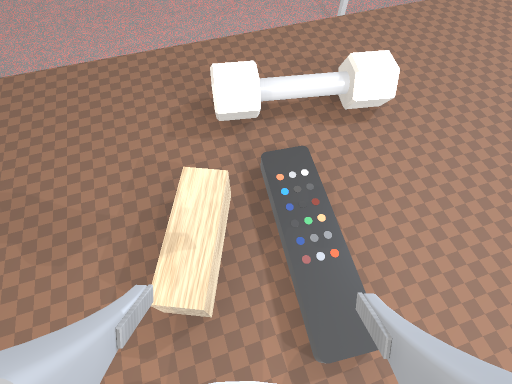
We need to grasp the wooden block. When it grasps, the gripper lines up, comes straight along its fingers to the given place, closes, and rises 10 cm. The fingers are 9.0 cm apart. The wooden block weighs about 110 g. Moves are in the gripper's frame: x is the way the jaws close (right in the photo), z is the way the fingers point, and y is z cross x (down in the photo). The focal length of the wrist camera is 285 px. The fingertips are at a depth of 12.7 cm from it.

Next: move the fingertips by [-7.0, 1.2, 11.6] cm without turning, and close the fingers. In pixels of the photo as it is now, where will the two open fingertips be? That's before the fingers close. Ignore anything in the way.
[122, 231] and [227, 235]

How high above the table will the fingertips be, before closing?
1.4 cm

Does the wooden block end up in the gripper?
Yes.

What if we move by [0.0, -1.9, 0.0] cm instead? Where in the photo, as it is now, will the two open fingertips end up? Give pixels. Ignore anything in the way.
[152, 252] and [360, 259]

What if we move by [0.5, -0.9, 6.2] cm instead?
[195, 231] and [333, 236]

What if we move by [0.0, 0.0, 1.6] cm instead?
[165, 275] and [345, 282]

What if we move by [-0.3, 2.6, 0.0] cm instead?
[148, 344] and [343, 352]
